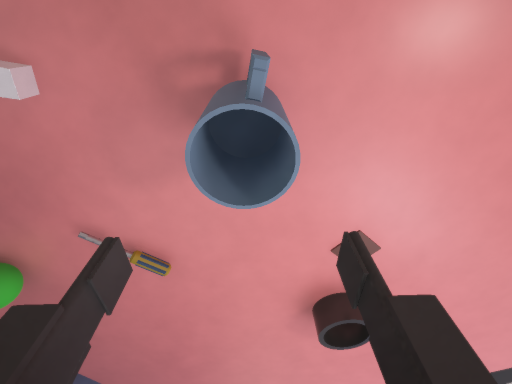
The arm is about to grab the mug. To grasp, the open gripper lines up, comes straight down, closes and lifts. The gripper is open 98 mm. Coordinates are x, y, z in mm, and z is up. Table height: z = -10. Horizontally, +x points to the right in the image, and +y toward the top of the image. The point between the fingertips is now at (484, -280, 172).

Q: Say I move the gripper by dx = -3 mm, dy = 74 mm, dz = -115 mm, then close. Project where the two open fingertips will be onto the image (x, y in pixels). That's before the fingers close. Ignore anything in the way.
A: (162, 52) and (304, 50)

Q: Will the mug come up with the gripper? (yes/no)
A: yes

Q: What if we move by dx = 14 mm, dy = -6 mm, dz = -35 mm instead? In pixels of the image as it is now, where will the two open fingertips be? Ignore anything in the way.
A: (177, 215) and (342, 212)

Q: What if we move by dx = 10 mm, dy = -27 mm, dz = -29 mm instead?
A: (176, 249) and (333, 245)
